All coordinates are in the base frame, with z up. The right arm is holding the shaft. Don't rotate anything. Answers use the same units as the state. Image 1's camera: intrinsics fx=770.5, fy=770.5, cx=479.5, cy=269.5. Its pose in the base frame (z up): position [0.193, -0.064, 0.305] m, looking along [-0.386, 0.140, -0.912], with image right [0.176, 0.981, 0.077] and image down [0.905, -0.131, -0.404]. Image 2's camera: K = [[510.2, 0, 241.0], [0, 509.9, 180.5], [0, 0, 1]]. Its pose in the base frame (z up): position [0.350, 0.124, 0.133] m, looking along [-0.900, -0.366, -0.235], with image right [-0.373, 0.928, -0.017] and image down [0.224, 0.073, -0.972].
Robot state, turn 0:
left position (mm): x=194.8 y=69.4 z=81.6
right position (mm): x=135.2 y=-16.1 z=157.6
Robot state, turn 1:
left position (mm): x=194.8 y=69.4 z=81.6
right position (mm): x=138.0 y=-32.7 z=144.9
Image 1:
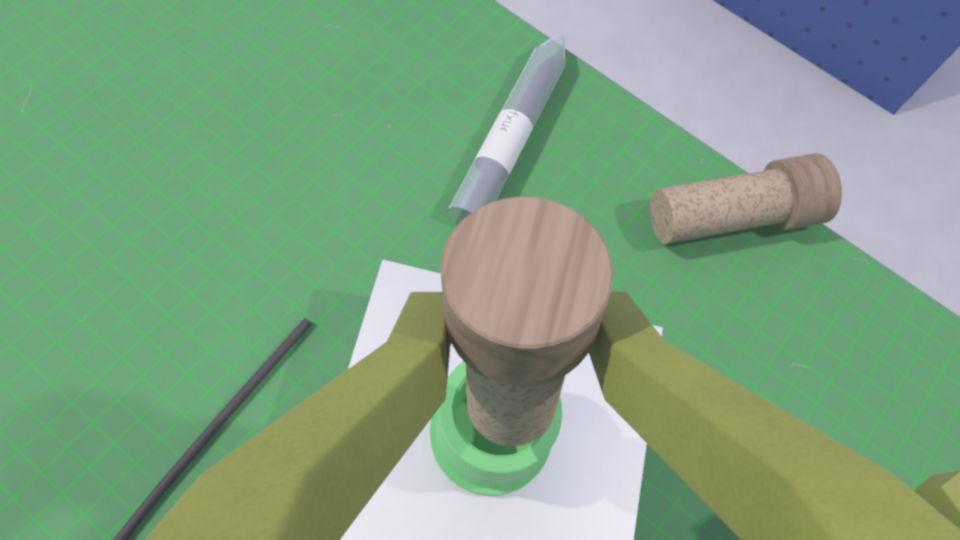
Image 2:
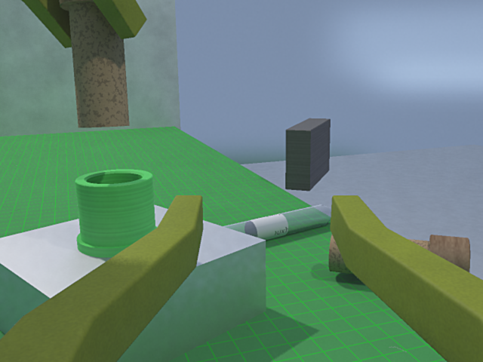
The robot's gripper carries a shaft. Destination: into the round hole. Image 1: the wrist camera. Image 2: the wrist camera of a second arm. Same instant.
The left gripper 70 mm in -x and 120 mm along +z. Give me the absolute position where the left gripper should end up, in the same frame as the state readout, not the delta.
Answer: x=124.8 y=69.4 z=201.6
